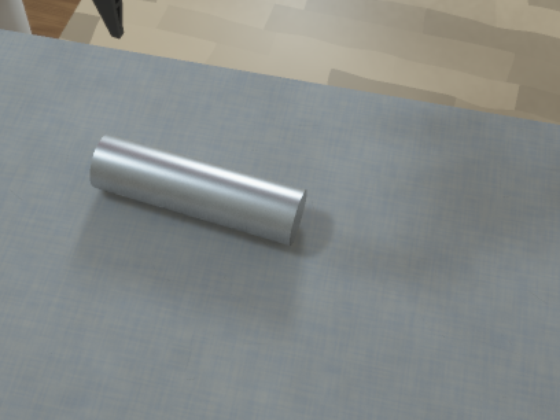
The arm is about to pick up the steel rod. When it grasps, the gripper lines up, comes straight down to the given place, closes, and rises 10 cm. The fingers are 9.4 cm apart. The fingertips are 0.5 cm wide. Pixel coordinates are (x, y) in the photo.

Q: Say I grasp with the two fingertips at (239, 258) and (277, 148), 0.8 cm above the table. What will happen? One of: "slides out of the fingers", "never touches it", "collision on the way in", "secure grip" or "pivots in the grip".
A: pivots in the grip
